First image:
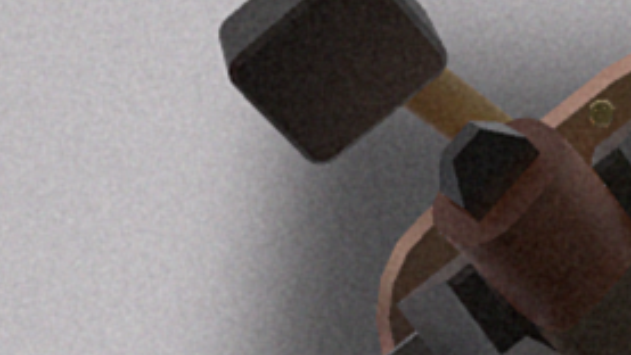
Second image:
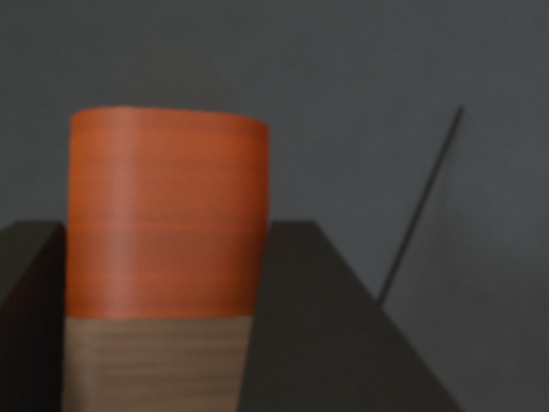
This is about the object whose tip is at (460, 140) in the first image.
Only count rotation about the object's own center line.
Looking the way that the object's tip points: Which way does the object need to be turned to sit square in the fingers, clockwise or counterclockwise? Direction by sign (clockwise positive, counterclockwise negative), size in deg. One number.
-17

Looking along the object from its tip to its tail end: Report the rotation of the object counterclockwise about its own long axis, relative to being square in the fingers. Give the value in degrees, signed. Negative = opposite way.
17
